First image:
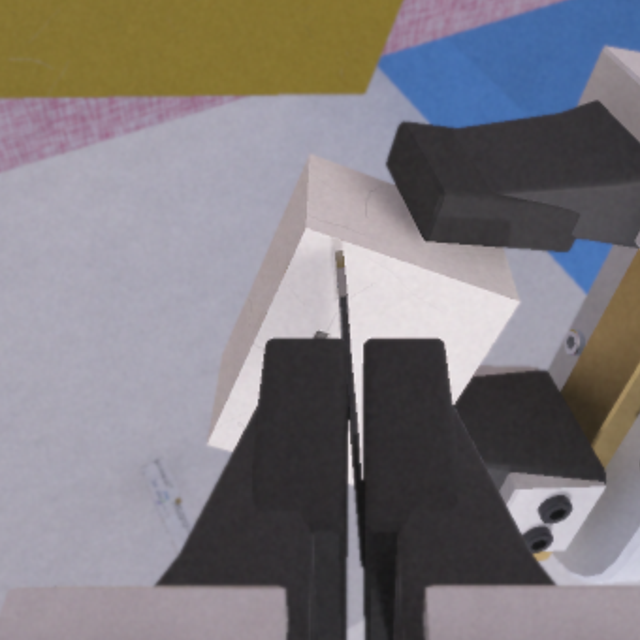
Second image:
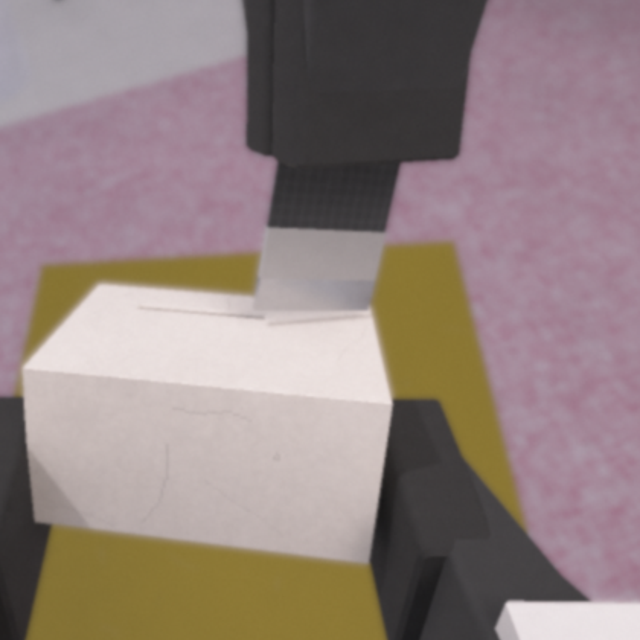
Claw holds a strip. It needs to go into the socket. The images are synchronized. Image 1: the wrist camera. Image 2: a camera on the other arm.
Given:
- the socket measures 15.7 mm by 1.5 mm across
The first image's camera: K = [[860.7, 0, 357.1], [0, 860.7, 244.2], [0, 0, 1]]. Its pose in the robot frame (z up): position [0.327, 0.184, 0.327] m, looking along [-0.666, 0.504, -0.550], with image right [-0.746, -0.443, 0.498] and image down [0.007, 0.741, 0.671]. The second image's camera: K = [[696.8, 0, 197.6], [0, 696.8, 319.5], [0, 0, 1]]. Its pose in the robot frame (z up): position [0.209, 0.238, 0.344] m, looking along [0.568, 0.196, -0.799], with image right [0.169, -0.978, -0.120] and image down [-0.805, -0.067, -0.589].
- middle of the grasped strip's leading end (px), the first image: [342, 307]
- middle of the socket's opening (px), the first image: [299, 378]
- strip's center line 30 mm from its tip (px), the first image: [358, 489]
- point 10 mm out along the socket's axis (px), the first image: [297, 435]
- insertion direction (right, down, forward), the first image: [-0.02, -0.53, 0.84]
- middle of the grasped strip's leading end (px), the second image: [311, 309]
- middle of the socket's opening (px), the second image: [202, 311]
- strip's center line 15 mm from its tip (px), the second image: [335, 186]
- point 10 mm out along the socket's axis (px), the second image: [204, 233]
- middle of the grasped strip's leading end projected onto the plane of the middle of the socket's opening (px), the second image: [310, 321]
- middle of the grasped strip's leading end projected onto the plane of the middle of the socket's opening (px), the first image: [342, 299]
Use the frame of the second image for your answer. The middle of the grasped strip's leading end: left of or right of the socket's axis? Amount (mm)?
right, 13.4 mm
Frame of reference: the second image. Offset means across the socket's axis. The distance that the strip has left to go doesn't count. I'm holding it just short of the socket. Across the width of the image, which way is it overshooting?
To the right.
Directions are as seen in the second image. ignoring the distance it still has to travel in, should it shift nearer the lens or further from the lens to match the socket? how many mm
further from the lens, 1.0 mm
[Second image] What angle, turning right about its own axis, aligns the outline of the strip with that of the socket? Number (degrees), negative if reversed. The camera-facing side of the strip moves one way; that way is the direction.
-26
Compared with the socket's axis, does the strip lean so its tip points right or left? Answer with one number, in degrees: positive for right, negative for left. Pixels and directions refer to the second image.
-5
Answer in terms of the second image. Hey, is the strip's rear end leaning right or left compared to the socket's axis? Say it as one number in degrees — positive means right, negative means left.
5
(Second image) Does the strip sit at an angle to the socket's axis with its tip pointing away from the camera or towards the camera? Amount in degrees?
0°
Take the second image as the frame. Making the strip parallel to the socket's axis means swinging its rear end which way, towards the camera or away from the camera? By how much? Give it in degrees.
0°
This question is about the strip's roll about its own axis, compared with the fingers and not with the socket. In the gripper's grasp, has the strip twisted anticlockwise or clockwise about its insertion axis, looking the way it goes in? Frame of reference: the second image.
Anticlockwise
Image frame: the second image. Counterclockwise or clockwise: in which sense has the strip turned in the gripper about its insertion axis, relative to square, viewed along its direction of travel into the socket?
Counterclockwise
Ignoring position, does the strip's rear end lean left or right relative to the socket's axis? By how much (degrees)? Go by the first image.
right, 2°
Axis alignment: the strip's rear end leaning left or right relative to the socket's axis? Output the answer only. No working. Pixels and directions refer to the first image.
right
